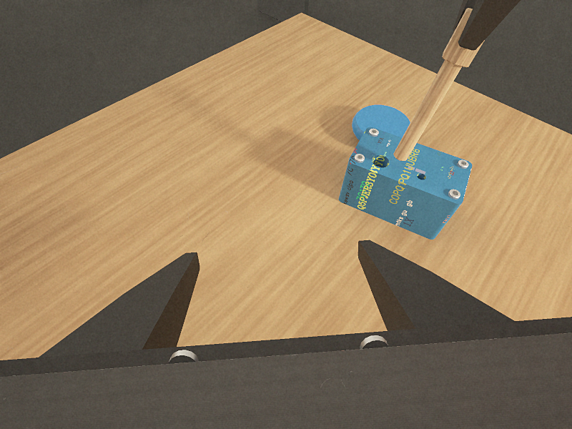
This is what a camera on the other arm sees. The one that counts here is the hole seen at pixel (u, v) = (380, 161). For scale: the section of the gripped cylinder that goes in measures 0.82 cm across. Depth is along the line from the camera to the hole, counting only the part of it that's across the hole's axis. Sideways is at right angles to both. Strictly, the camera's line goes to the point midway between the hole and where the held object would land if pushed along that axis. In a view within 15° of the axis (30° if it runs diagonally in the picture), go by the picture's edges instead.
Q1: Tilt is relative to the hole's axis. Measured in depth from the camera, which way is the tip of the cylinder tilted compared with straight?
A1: Toward the camera

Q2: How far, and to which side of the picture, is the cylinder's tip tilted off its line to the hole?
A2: 5.8° to the left

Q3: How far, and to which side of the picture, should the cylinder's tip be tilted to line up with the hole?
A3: 5.8° to the right

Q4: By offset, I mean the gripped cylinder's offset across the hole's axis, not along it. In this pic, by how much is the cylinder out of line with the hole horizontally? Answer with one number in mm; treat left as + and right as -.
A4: -9 mm

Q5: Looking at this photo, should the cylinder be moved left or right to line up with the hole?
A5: It should be moved left.
